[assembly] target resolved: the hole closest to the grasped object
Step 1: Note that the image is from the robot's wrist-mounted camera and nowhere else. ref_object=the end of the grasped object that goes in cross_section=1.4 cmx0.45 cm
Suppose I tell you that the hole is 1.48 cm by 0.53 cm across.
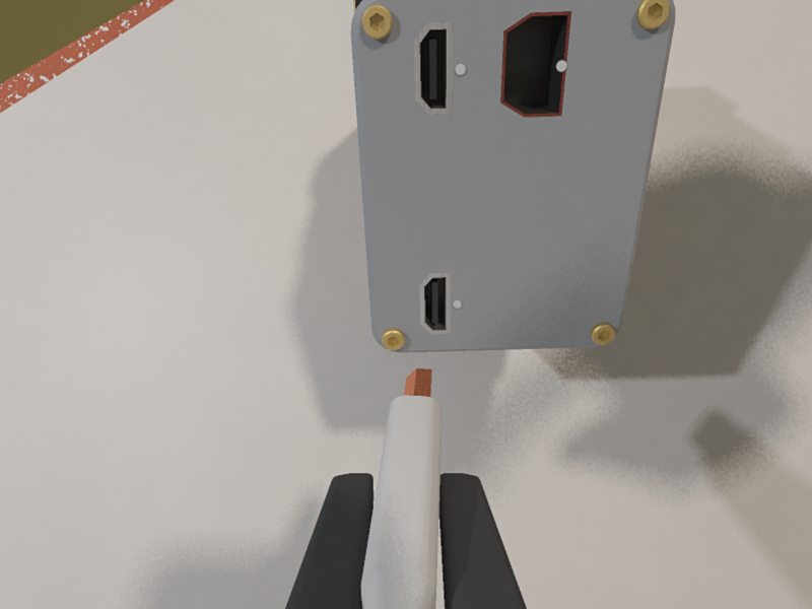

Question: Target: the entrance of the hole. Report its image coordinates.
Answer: x=435, y=304
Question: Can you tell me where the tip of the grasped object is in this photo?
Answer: x=418, y=400
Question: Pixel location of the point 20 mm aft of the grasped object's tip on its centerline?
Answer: x=411, y=484
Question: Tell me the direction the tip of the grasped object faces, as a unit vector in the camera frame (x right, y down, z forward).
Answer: [0.08, -0.47, 0.88]
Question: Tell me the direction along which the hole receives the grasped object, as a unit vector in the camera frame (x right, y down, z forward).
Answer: [0.00, -0.47, 0.88]
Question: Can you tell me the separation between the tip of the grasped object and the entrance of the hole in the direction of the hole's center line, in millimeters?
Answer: 41
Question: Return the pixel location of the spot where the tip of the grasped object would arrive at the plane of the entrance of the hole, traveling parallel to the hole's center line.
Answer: x=415, y=295
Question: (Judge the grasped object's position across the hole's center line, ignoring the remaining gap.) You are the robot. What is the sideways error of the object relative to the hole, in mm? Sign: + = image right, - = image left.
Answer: -5 mm
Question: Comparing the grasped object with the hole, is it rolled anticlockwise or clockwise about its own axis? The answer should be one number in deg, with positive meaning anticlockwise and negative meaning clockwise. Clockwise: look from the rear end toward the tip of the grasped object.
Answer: -2
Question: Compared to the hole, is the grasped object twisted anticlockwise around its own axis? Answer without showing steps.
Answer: No
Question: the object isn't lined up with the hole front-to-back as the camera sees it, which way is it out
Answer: forward, toward the camera
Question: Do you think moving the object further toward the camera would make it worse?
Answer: Yes
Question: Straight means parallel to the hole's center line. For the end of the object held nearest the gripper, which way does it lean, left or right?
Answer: left
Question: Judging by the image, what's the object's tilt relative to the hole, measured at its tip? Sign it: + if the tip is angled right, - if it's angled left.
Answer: 4°
